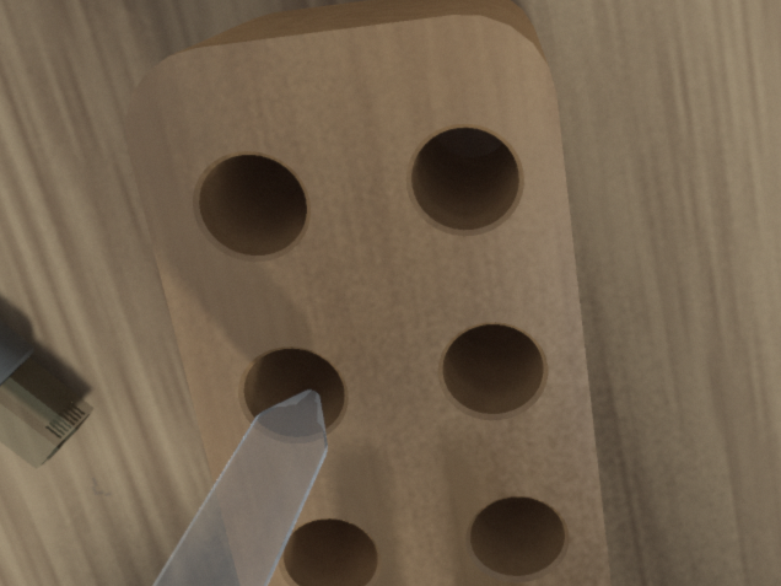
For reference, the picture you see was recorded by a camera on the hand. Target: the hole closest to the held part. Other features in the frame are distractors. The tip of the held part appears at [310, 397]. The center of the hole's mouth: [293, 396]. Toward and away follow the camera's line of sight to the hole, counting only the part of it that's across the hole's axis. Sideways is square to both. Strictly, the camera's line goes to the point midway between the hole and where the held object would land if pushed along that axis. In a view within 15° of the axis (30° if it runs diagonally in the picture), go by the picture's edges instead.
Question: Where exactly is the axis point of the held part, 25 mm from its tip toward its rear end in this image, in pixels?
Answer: [237, 538]
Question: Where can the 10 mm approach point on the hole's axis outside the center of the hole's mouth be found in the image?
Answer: [275, 440]
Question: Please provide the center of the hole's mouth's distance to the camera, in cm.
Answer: 12.3 cm
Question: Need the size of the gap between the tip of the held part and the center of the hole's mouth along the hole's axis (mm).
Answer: 3 mm
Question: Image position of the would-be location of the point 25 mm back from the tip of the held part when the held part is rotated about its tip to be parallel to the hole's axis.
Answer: [261, 531]
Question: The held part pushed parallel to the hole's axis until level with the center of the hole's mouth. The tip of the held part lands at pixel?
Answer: [314, 387]
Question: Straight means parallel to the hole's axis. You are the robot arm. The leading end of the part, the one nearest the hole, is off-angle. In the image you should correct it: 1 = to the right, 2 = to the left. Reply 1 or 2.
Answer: 2
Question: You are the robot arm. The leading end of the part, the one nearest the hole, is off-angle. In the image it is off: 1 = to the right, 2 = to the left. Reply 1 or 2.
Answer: 1
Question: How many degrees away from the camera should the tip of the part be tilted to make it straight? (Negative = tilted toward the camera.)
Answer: 4°
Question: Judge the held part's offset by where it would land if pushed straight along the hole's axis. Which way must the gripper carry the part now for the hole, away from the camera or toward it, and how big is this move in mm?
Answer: Away from the camera, 2 mm.
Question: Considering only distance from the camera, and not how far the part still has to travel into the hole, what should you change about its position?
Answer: Move it farther from the camera
